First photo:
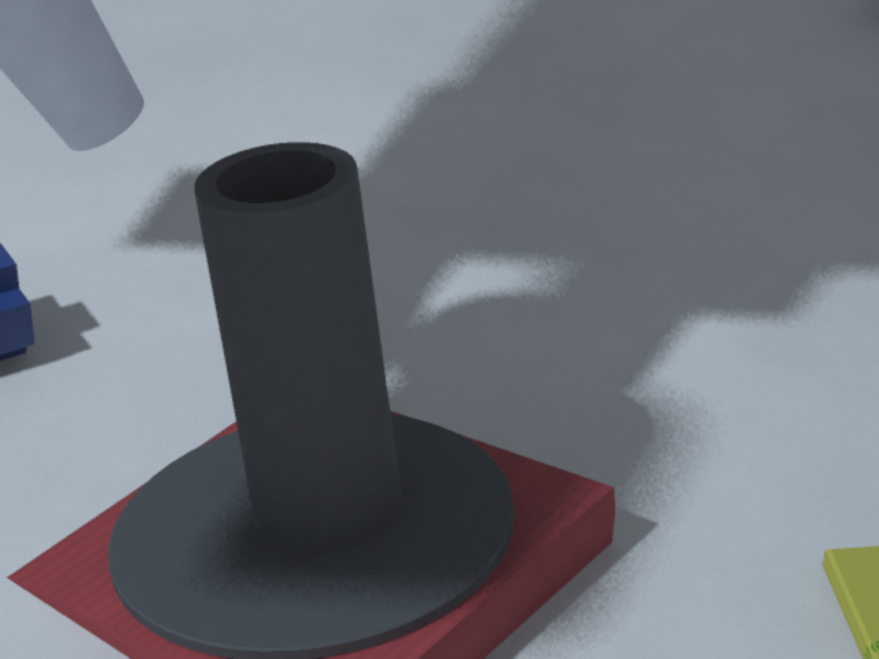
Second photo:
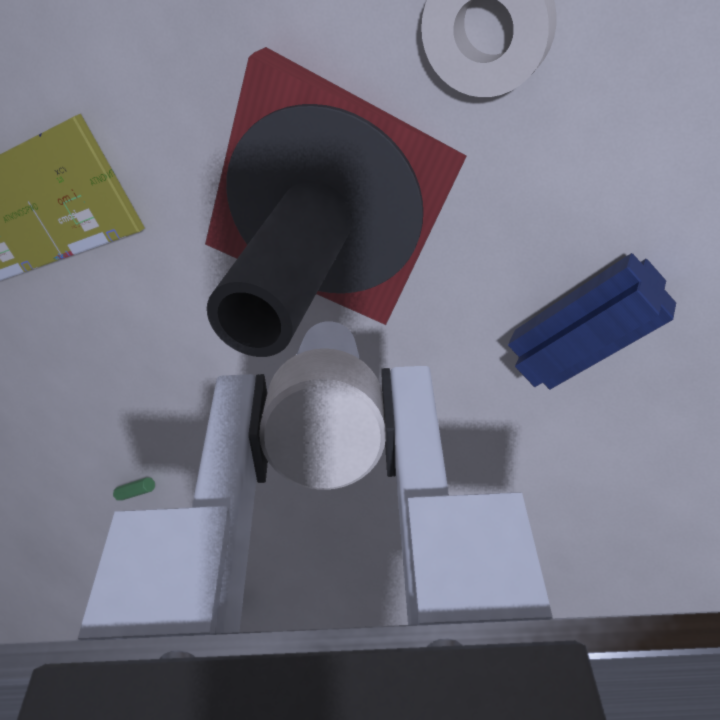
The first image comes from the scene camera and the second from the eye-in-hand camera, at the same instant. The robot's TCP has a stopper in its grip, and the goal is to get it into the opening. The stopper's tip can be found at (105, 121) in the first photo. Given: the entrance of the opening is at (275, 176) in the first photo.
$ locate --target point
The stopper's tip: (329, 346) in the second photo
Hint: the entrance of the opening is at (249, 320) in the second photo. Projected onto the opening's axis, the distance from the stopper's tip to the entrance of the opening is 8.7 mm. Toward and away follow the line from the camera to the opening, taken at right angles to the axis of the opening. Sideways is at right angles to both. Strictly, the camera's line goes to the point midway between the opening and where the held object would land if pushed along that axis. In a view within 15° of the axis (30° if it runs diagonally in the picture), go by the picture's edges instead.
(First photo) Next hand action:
Tilt the stopper's back end 21° to the right and 6° further from the camera, pivoting on its tip. Move the stopper 22.3 mm to the right and 9.3 mm nearer to the camera. Then slide it straight in.
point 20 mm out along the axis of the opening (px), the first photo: (254, 43)
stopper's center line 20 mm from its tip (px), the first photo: (28, 10)
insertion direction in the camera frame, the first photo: [0.10, 0.87, 0.49]
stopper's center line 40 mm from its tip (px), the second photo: (323, 427)
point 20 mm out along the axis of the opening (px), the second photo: (218, 369)
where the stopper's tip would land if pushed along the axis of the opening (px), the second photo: (339, 325)
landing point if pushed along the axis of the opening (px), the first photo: (116, 176)

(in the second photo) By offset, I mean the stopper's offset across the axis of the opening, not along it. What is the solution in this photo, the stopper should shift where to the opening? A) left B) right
A
